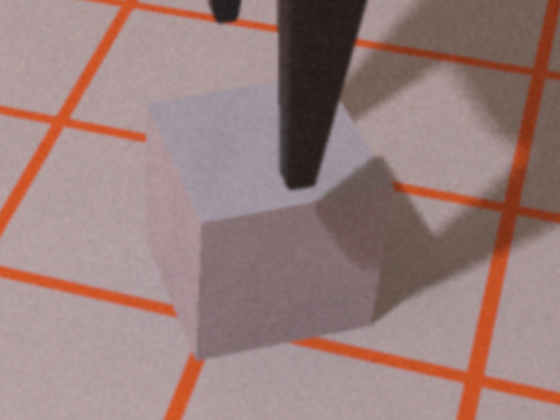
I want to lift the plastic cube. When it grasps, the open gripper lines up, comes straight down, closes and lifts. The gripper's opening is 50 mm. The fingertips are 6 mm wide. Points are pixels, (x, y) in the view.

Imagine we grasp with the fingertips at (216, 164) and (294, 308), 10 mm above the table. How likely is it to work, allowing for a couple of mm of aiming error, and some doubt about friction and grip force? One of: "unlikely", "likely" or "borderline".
borderline
